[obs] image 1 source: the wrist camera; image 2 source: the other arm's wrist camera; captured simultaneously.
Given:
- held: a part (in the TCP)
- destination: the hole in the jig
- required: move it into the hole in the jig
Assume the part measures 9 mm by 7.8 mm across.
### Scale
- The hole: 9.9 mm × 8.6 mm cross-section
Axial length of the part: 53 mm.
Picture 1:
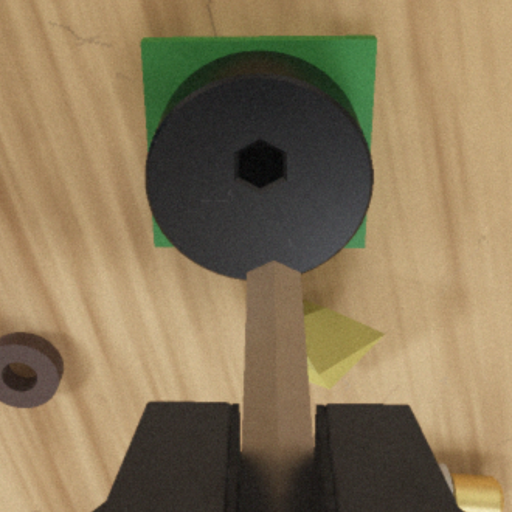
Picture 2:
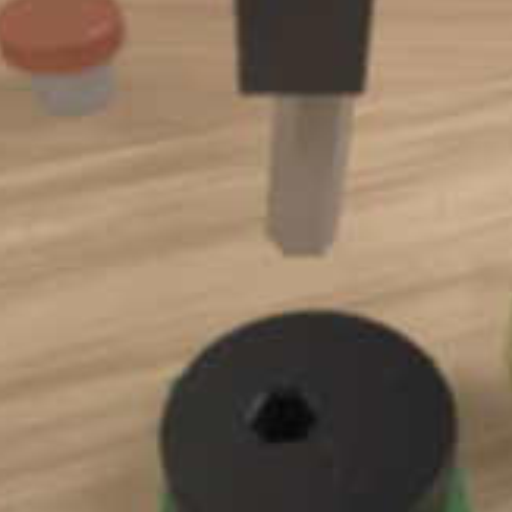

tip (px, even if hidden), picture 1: [273, 282]
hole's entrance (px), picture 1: [260, 166]
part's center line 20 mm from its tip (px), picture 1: [275, 389]
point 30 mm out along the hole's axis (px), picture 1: [260, 247]
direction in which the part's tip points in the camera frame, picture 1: [0.04, -0.47, 0.88]
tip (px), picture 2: [300, 238]
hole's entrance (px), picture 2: [283, 415]
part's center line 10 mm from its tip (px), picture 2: [307, 175]
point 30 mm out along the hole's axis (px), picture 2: [270, 270]
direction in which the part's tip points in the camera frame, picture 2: [-0.14, 0.74, 0.66]
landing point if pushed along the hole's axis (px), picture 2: [309, 402]
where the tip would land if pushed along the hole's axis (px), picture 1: [270, 186]

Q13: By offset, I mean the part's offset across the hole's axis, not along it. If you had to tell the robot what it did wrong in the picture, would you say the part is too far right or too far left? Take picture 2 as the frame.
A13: I'd say it's too far right.

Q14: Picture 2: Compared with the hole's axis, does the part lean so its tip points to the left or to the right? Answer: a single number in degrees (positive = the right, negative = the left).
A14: -7

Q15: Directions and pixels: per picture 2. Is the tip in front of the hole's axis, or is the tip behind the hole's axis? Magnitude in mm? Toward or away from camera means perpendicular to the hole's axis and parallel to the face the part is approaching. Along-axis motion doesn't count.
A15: behind, 2 mm
